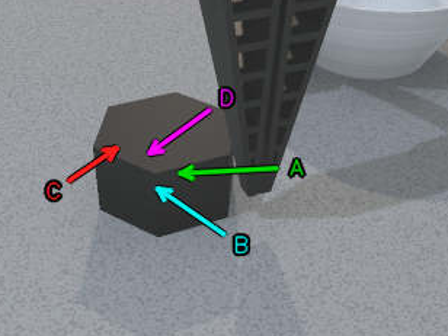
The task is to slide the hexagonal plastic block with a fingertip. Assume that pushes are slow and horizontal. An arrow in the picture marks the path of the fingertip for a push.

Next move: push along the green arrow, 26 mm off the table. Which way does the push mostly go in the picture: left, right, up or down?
left

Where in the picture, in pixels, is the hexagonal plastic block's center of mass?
[167, 161]

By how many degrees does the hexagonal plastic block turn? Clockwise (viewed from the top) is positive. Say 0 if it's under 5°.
29
